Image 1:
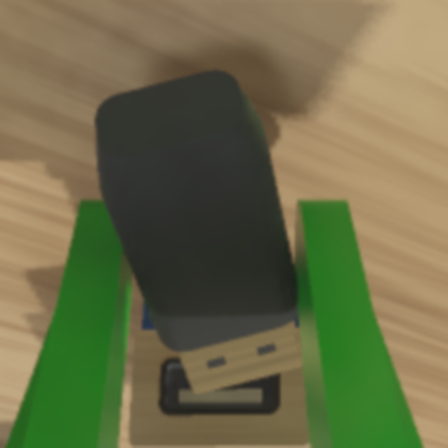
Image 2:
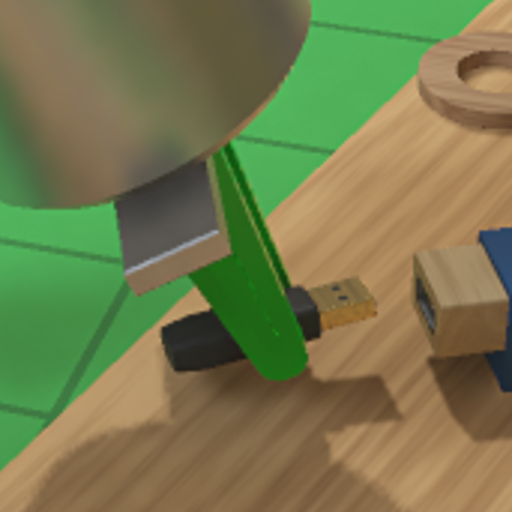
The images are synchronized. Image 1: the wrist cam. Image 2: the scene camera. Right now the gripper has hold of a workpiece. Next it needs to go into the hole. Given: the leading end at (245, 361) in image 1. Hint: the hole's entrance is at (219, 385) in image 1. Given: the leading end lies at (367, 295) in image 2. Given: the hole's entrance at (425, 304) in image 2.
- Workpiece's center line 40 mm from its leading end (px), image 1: (175, 134)
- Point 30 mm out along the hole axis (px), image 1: (190, 280)
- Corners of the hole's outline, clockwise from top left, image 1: (167, 364), (272, 363), (273, 407), (165, 408)
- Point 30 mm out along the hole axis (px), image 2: (283, 322)
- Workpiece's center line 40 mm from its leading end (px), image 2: (181, 346)
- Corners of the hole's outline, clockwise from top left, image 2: (418, 277), (434, 312), (433, 332), (417, 296)
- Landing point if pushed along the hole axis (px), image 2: (421, 289)
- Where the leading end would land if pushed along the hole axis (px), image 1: (252, 396)
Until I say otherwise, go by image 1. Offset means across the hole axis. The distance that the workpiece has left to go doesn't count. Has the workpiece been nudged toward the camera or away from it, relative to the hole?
Toward it
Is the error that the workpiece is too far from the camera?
No
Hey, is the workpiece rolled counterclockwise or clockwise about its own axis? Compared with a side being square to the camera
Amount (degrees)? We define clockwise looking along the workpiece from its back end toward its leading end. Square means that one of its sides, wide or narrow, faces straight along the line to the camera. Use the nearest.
Clockwise, 5°
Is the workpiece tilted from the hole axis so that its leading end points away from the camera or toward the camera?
Toward
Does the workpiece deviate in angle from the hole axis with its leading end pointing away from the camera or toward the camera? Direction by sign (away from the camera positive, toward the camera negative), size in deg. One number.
-8
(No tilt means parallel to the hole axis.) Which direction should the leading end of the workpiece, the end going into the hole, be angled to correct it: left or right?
left
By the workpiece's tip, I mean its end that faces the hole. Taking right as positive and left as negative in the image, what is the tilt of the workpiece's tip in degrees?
2°
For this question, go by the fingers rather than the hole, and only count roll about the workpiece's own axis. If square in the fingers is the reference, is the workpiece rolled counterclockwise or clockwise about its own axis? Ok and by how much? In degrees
Counterclockwise, 11°
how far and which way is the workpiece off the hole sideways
3 mm right
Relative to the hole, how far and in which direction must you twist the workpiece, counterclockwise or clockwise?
Twist it 13° clockwise.
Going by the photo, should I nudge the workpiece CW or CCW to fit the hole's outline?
Nudge it 13° CW.
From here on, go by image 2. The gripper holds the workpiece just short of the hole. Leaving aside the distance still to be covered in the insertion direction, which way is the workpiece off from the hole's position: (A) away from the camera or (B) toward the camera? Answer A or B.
A
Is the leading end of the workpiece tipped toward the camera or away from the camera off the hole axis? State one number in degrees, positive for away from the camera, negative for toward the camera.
-1
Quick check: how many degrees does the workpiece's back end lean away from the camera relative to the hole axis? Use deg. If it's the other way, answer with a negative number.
1
